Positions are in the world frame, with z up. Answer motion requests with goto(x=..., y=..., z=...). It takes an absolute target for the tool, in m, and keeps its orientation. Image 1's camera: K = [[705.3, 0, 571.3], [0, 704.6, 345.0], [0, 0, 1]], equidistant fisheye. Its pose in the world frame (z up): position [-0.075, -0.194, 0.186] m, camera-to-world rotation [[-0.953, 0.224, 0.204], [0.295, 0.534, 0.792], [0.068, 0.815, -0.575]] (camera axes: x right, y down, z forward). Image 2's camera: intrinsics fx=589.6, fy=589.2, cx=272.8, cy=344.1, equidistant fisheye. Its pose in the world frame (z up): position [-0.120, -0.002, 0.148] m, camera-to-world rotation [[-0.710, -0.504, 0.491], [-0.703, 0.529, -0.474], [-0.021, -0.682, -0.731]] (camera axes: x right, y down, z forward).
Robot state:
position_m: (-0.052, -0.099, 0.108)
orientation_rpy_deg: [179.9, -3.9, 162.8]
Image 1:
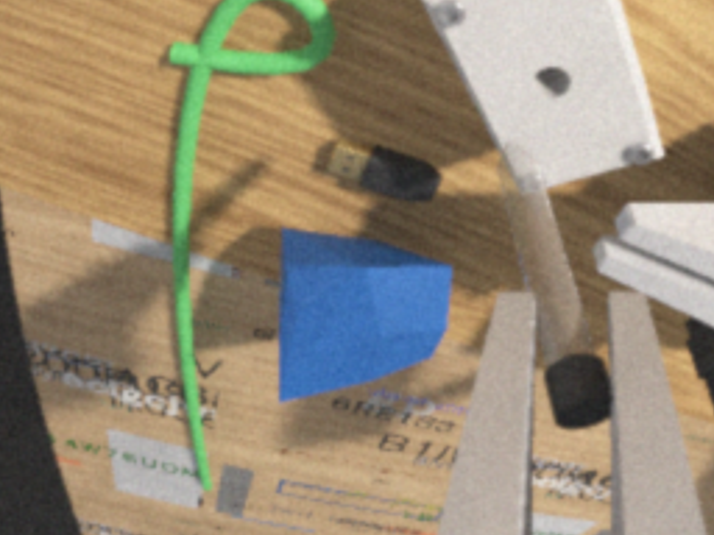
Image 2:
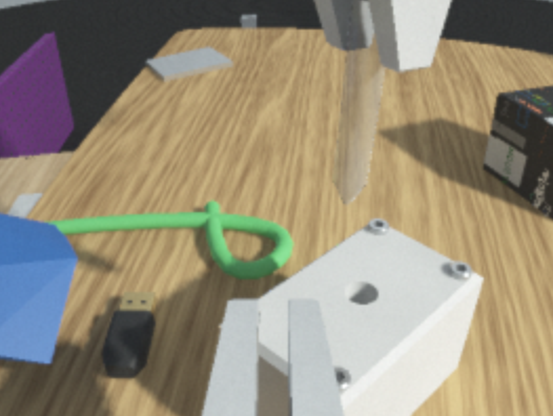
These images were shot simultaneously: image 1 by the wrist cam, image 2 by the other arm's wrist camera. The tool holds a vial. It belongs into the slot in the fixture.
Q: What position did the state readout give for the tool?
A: (-0.052, -0.099, 0.108)

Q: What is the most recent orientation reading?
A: [179.9, -3.9, 162.8]
